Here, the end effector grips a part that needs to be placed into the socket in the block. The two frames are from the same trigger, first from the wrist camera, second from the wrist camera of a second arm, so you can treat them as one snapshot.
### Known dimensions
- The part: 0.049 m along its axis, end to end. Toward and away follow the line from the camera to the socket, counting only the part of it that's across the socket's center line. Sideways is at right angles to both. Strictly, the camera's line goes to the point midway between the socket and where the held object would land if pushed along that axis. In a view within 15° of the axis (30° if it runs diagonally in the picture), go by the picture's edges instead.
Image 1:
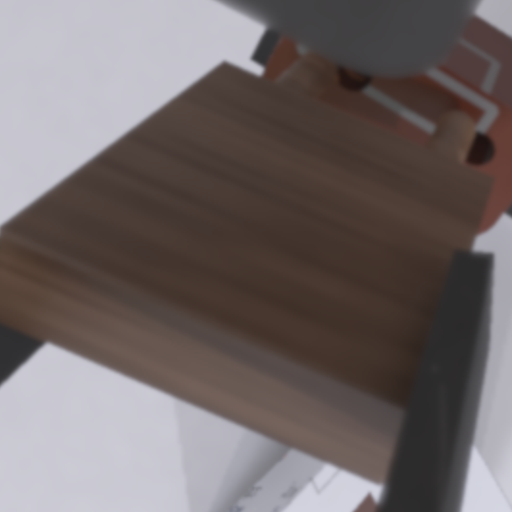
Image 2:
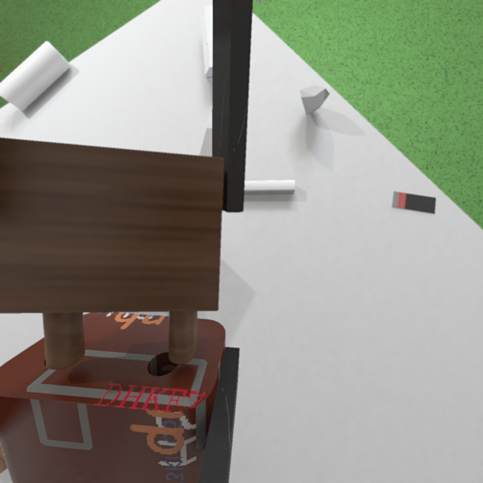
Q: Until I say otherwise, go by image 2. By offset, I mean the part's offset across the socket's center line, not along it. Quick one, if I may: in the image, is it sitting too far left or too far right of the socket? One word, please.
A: right
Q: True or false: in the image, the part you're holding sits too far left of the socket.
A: False
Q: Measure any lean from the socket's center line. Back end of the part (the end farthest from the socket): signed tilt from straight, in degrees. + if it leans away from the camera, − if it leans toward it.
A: 4°
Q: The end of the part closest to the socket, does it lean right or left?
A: It leans left.
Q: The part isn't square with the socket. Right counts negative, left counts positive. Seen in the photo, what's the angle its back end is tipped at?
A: -3°
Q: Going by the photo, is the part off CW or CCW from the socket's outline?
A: It's off 10° CCW.
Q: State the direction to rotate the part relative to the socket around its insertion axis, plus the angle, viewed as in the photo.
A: clockwise, 10°
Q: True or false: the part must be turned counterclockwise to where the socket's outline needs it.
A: False
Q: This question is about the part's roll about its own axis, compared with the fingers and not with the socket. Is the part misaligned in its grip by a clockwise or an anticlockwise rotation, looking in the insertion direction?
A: Clockwise
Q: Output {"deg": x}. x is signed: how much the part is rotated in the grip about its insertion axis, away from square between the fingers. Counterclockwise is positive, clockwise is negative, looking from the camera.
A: {"deg": -19}
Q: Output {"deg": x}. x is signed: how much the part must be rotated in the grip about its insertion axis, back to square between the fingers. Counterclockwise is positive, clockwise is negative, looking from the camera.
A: {"deg": 19}
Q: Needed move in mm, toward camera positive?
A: -5.3 mm
